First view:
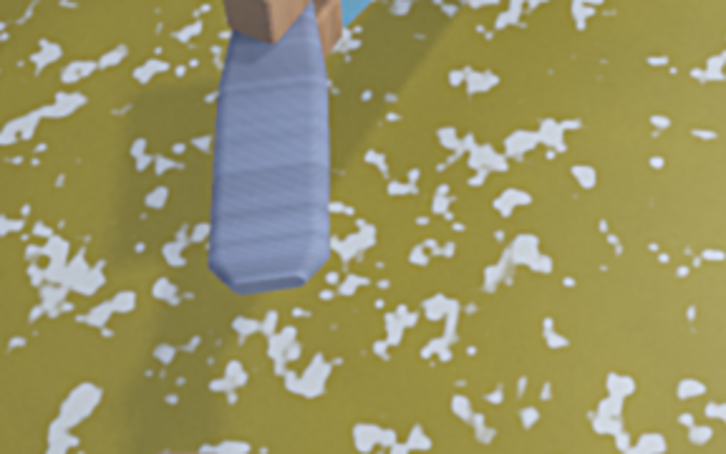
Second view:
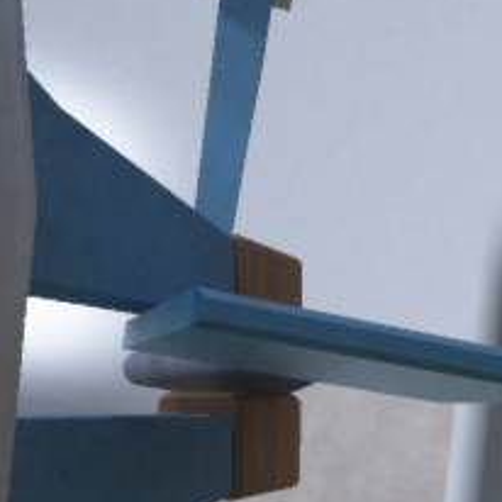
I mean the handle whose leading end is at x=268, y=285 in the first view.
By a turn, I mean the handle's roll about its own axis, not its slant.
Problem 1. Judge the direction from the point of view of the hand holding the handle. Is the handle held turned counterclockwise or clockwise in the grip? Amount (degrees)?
Clockwise, 9 degrees

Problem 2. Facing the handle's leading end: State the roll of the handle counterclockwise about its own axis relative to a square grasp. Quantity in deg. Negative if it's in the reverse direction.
9

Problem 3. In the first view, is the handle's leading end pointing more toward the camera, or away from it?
Toward
